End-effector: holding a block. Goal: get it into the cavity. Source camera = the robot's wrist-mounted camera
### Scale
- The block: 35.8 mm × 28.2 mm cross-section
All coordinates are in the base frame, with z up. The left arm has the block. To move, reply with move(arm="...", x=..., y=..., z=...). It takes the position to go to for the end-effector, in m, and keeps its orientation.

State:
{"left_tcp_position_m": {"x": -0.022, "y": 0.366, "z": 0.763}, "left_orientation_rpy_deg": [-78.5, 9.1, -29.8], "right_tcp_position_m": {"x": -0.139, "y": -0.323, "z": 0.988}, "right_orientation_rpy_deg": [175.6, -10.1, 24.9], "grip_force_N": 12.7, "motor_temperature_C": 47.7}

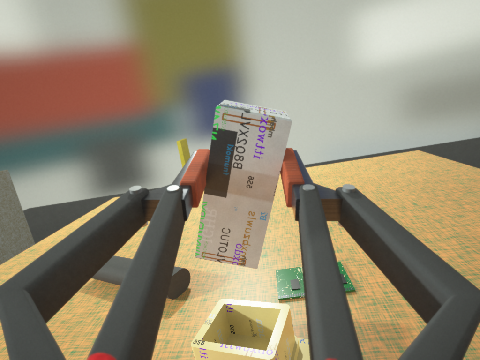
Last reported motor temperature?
47.7 C
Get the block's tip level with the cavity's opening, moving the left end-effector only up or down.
move(arm="left", x=-0.022, y=0.366, z=0.712)
